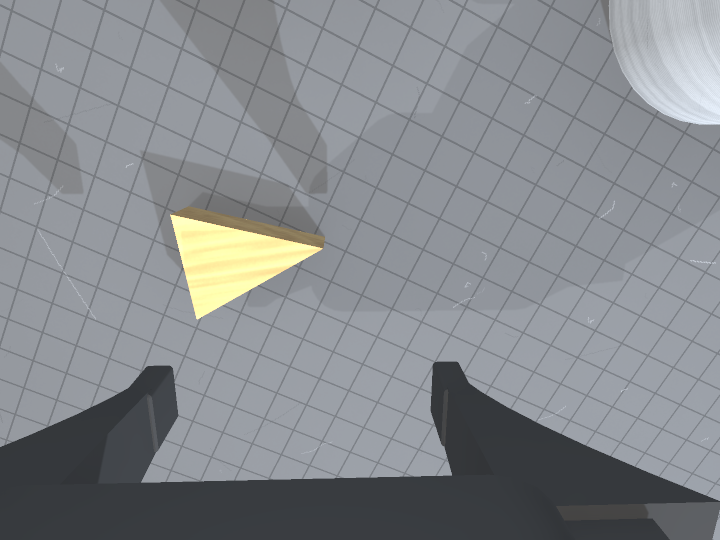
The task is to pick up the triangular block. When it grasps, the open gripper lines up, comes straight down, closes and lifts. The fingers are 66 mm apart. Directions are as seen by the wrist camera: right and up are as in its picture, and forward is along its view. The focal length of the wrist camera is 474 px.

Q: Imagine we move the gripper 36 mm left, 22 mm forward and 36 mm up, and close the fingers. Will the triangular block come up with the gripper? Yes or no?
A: No

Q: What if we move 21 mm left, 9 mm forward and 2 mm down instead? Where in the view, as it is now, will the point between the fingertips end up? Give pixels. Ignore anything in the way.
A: (232, 388)

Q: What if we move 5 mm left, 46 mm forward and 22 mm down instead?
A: (305, 417)

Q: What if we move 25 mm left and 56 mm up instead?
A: (210, 175)

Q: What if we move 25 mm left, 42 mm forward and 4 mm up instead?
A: (248, 347)

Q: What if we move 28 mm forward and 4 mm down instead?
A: (315, 380)
